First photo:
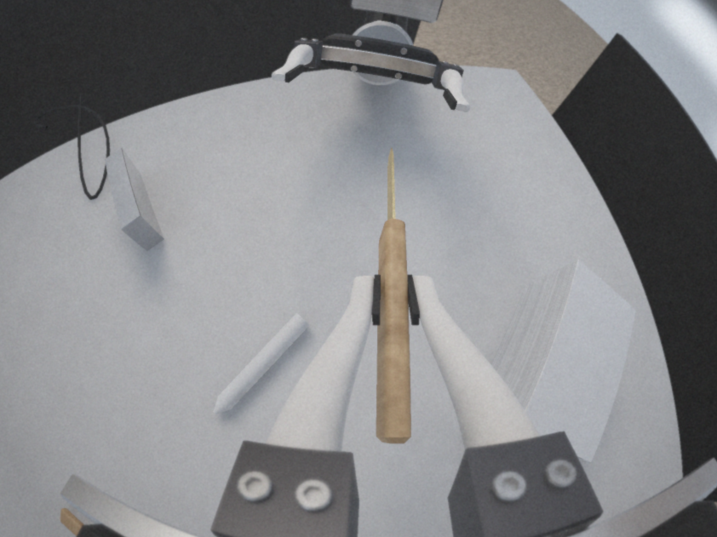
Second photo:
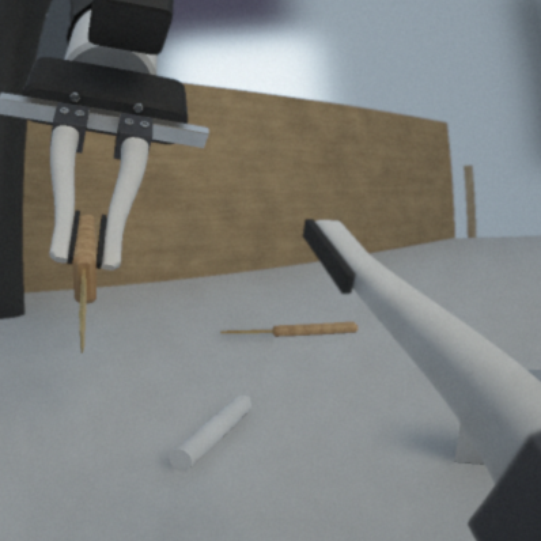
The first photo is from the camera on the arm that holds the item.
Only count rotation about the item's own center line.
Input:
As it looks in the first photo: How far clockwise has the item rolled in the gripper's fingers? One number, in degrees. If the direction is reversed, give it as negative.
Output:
11
